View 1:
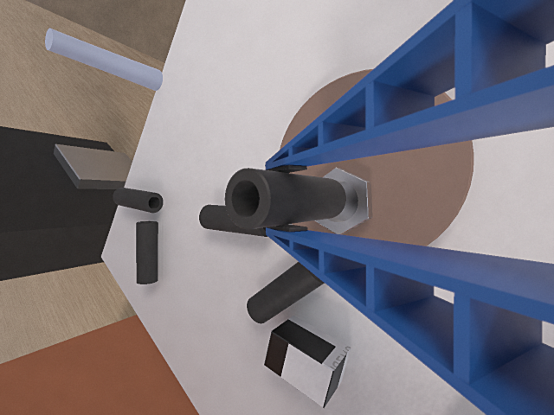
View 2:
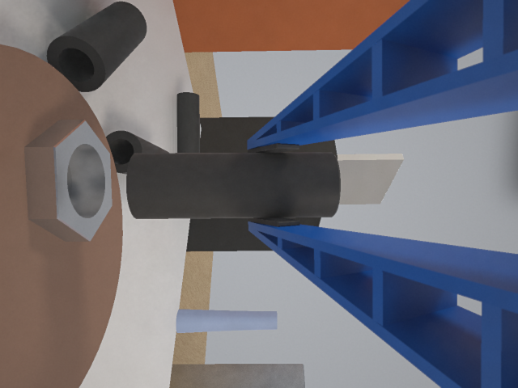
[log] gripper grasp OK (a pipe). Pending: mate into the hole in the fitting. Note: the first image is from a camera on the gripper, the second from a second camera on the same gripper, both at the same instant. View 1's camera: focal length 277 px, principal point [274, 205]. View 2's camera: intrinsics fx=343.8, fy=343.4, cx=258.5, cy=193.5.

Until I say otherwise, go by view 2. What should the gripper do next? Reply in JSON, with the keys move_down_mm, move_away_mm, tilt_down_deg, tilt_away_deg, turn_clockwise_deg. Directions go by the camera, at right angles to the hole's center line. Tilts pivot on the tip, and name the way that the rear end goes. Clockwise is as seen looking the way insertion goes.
{"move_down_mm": -2.1, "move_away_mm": 0.8, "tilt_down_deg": 0, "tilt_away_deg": -2, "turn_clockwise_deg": 0}
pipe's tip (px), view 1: [326, 198]
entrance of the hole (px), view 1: [337, 201]
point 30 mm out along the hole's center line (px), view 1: [318, 202]
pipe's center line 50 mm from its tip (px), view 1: [279, 198]
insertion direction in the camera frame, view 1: [0.56, -0.03, 0.83]
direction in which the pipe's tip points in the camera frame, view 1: [0.60, -0.02, 0.80]
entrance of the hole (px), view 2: [88, 181]
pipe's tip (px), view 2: [137, 186]
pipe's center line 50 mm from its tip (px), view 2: [270, 185]
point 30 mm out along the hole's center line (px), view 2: [167, 180]
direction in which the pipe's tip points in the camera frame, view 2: [-1.00, 0.01, -0.03]
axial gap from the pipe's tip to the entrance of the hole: 19.1 mm
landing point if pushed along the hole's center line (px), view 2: [87, 186]
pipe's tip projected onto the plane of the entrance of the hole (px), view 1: [338, 198]

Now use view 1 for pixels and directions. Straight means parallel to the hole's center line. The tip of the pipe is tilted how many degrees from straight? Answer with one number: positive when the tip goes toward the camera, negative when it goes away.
+2°

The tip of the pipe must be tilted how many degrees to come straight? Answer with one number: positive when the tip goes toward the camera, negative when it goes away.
-2°

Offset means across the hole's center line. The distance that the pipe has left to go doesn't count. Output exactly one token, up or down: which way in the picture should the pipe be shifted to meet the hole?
down

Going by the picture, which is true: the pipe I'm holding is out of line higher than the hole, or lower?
higher
